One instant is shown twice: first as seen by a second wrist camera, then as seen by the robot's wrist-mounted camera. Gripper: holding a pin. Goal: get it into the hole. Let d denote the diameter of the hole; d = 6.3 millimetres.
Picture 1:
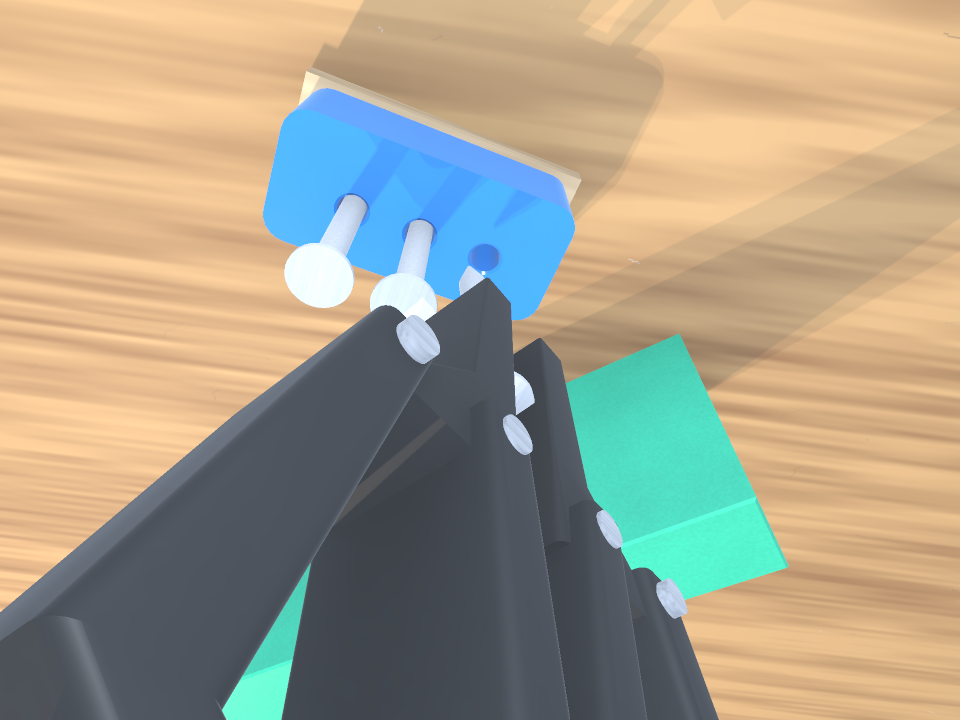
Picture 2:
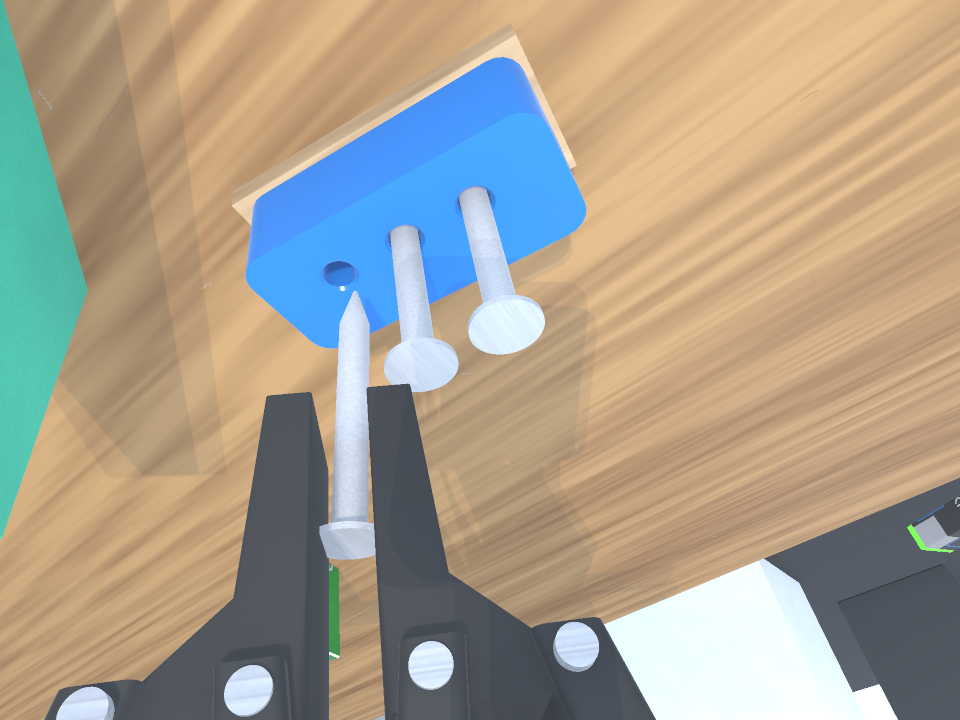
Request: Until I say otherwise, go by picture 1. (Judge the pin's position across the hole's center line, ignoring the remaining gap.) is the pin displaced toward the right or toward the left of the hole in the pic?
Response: toward the left
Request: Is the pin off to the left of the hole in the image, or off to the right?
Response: It's off to the left.
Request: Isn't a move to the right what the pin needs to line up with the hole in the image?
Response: Yes
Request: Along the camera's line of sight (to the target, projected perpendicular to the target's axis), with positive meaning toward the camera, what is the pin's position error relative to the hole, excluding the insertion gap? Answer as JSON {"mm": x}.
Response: {"mm": 1.1}
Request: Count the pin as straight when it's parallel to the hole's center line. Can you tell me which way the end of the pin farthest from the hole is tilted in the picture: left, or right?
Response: Right
